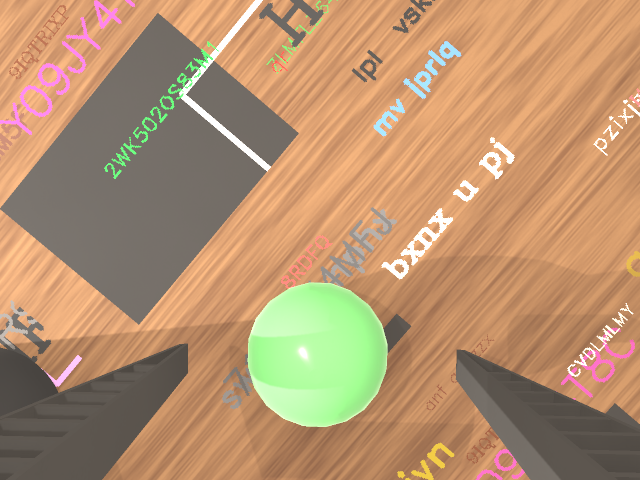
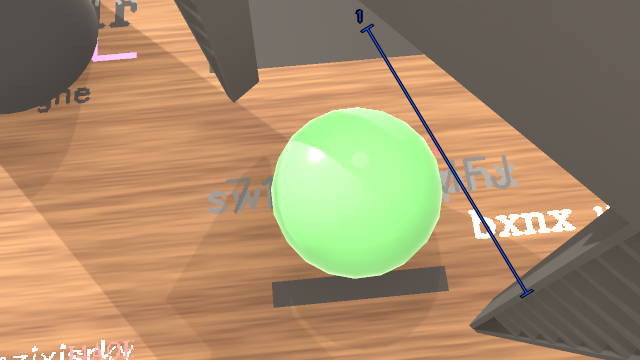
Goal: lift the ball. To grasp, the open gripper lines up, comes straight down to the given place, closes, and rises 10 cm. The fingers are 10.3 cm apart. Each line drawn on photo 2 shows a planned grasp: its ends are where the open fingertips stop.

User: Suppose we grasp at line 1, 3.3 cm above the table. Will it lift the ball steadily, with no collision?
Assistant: No.
